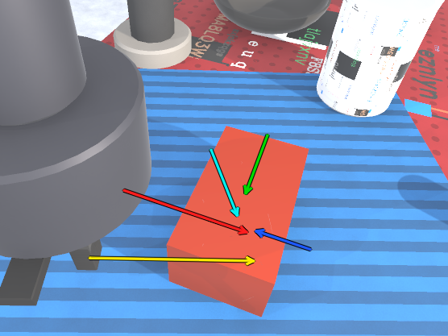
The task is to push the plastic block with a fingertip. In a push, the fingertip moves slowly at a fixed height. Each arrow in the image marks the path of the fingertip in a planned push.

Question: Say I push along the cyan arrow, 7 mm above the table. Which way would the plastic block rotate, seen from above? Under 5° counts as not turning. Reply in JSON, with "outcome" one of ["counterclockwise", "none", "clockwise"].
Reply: {"outcome": "clockwise"}
